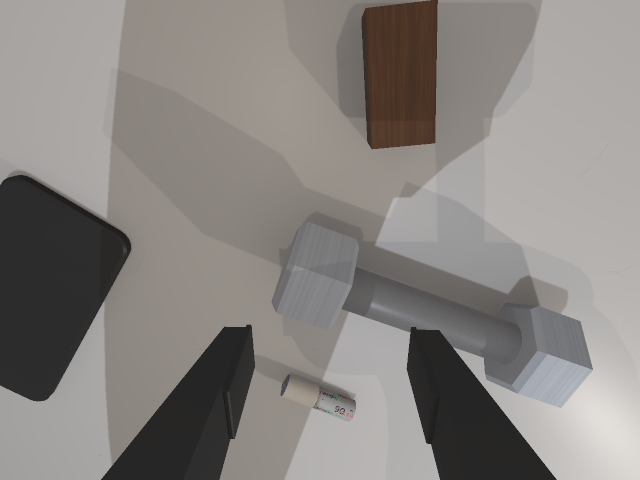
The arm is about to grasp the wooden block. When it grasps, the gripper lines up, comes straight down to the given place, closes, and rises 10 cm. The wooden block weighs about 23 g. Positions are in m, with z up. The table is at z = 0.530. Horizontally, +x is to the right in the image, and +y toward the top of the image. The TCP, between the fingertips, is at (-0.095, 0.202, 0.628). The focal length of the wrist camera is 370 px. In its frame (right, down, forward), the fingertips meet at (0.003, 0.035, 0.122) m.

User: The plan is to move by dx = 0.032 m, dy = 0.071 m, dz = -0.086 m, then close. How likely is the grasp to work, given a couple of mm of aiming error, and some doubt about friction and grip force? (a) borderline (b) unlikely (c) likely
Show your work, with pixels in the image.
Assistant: Open fingertips: (345, 106) and (455, 106)
Their height above the table: 0.013 m
Way in: clear.
The fingers overlap it by 0.011 m from their tips.
Width at the pads: 0.029 m
Once gripped, the pads press on it head-on.
Weight: about 23 g
Center of mass: (397, 80), 0.011 m horizontally from the middle of where it's gripped
The pads can hold that.
Answer: c

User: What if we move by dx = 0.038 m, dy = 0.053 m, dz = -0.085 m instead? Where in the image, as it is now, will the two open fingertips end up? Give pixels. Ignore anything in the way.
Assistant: (357, 145) and (463, 145)

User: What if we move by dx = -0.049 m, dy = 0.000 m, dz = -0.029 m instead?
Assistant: (148, 297) and (272, 299)

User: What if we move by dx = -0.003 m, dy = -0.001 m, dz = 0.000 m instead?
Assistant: (243, 346) and (398, 349)
